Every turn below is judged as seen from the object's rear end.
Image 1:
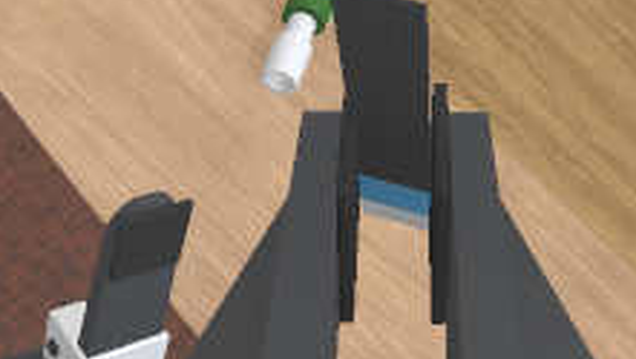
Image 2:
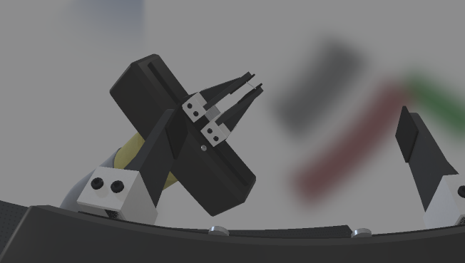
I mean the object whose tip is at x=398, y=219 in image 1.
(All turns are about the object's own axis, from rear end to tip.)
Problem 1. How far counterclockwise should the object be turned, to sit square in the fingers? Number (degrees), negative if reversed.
17

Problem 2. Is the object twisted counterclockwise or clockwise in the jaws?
Clockwise

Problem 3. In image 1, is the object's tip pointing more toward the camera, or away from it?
Away
